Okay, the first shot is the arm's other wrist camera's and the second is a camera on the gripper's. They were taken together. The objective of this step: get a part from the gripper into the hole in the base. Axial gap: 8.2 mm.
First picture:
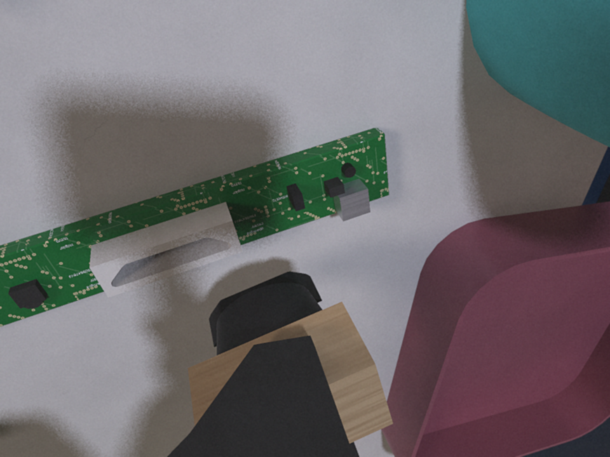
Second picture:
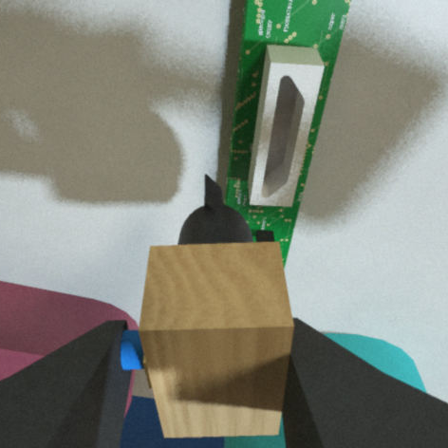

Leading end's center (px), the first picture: (257, 290)
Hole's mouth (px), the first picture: (169, 259)
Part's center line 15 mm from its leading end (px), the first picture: (267, 322)
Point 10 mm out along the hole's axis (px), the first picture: (172, 279)
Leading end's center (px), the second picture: (215, 221)
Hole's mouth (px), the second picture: (282, 143)
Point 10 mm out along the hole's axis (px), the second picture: (286, 164)
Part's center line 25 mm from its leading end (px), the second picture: (216, 288)
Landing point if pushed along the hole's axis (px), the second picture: (215, 203)
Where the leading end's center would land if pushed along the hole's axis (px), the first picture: (251, 274)
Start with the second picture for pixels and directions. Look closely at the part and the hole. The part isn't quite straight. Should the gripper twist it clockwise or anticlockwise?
clockwise
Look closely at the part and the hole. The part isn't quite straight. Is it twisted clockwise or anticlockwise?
anticlockwise
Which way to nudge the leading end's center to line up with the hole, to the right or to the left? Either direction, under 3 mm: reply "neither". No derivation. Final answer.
Right
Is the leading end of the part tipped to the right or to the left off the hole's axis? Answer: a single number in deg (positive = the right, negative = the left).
-1
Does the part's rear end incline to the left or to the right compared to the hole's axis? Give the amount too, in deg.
1° right
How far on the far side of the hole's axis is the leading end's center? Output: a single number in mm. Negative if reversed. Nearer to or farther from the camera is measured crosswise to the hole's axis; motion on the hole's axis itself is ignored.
18.7
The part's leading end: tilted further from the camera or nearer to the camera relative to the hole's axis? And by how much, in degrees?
1° further
